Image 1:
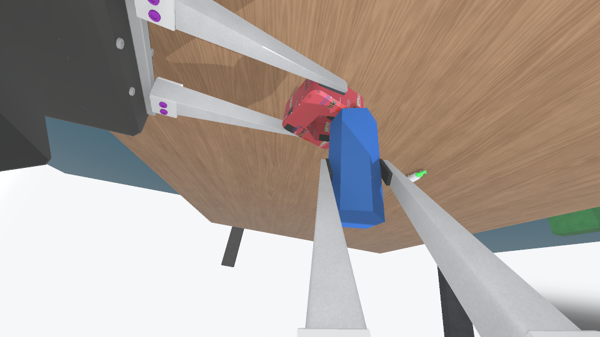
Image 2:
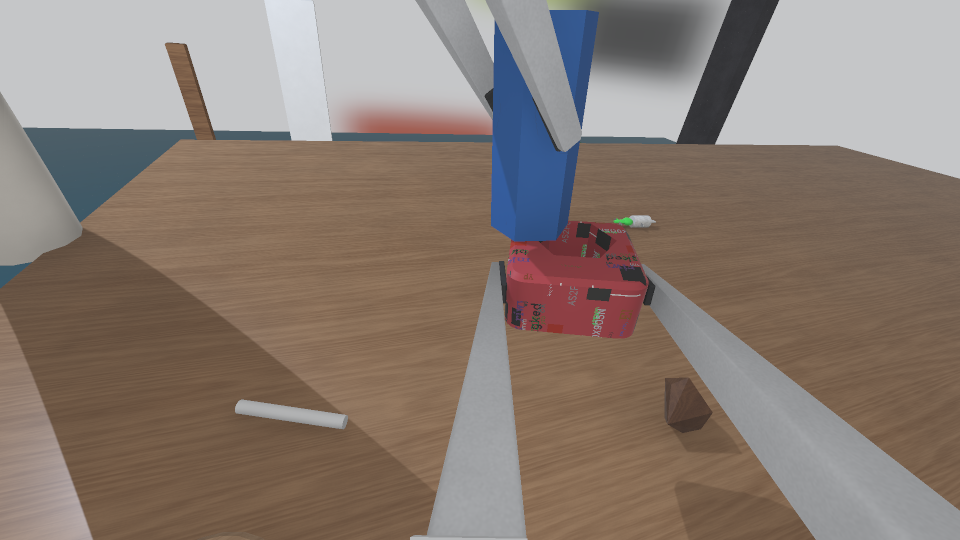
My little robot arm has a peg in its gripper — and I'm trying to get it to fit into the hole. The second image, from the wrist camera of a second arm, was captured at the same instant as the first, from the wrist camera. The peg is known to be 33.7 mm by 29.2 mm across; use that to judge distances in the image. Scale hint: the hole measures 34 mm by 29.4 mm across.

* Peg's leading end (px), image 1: (353, 122)
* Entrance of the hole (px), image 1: (327, 129)
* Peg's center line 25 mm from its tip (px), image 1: (353, 149)
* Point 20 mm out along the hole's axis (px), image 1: (326, 150)
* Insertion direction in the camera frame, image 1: [0.11, -0.85, 0.51]
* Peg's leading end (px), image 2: (529, 224)
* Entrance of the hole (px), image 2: (573, 238)
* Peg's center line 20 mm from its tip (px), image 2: (533, 180)
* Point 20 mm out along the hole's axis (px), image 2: (581, 191)
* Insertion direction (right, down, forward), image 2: [0.00, 0.83, 0.56]
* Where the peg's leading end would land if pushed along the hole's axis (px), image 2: (529, 225)
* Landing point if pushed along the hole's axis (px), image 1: (353, 122)

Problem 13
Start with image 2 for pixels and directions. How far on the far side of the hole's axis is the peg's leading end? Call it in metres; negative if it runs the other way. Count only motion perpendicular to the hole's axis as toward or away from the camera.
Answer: 0.0081

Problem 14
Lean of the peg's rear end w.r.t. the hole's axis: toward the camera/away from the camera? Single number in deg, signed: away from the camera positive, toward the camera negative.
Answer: 0

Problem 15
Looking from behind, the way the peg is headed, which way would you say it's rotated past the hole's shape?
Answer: Counterclockwise.

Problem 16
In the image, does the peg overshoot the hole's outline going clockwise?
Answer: No.
